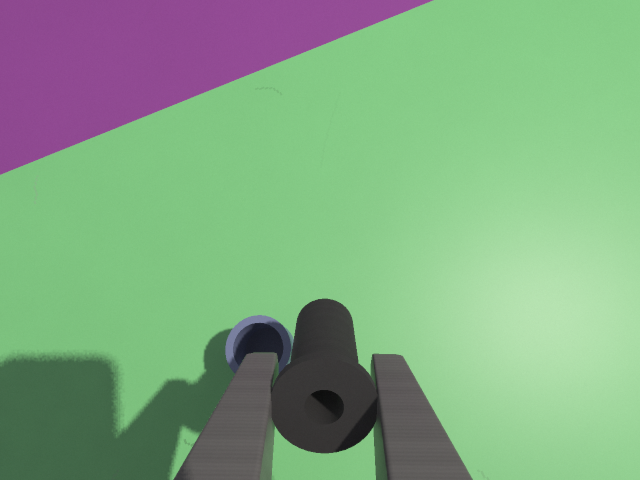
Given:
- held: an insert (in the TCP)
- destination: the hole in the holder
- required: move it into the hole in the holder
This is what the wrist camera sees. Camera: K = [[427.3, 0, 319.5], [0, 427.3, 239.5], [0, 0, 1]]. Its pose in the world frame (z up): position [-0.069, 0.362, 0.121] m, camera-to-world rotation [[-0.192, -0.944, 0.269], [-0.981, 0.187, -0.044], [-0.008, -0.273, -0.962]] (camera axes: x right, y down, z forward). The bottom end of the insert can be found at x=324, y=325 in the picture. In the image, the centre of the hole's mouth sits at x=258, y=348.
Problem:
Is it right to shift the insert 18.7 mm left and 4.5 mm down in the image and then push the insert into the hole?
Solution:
No. Swing the insert's rear end 30.2° up in the image, pivoting on its tip. Then make that move, and guide it straight in.
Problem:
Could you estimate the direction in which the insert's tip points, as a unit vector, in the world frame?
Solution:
[0.49, -0.10, -0.86]
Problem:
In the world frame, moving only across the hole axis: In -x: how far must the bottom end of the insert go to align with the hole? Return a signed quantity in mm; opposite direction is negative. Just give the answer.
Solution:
0.8
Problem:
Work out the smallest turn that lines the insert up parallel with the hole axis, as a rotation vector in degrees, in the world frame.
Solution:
[6, 30, 0]
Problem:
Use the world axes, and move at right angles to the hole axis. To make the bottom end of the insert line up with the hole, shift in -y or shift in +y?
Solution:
+y
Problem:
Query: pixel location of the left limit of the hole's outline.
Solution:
x=233, y=348
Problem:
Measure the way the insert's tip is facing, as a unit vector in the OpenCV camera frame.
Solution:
[0.01, -0.25, 0.97]
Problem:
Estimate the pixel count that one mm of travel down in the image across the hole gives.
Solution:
3.7
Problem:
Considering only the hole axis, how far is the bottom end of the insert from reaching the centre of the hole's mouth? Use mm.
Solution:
Hard to tell when looking along the axis: about 20 to 33 mm. A look from the side would help.
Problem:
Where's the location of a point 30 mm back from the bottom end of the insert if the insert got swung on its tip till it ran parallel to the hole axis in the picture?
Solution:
x=325, y=310
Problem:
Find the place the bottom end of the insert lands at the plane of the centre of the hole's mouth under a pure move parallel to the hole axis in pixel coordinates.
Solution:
x=324, y=332
